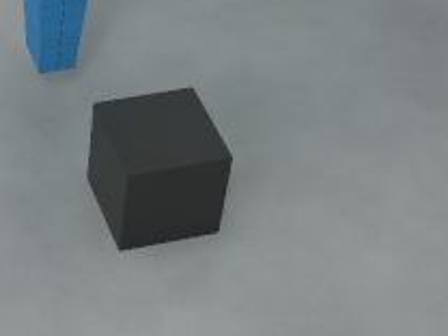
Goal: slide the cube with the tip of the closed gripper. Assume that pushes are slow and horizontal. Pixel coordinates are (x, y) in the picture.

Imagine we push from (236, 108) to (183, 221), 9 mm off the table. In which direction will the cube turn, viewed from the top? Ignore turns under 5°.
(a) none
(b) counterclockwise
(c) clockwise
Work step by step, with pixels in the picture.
In the picture, it goes mostly down.
The center of mass is at (156, 168). Projected to the push's height, it's at (154, 185).
The push's line passes right of the center of mass.
Pushing down, right of the center of mass, turns it clockwise.
Answer: c
